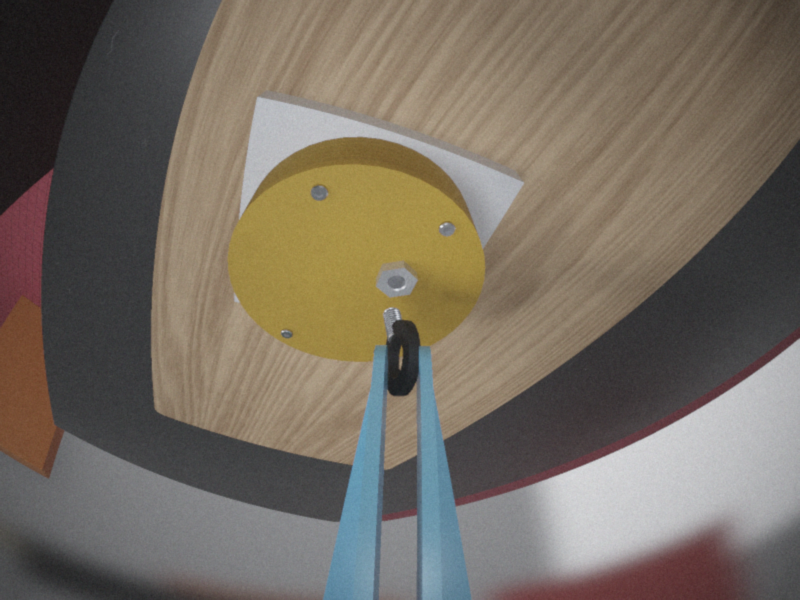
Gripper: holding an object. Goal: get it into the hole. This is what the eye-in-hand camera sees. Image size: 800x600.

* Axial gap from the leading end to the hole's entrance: 8.8 mm
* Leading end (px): (391, 313)
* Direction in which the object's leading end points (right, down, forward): [-0.16, -0.67, 0.72]
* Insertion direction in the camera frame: [-0.05, -0.71, 0.70]
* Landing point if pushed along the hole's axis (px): (391, 295)
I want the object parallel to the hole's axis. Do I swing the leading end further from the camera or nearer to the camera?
Nearer
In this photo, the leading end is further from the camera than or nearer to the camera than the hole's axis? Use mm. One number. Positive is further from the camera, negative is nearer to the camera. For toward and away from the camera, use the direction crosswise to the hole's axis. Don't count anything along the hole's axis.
5.7
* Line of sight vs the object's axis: 46°
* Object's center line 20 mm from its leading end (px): (401, 359)
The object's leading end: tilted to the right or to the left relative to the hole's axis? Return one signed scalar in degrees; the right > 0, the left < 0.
-6
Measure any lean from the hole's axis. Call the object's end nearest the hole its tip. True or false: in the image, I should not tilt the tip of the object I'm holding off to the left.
True
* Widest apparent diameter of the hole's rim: 18 px
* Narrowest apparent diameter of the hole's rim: 13 px
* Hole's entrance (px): (396, 283)
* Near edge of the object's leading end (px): (391, 307)
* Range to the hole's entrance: 12.2 cm
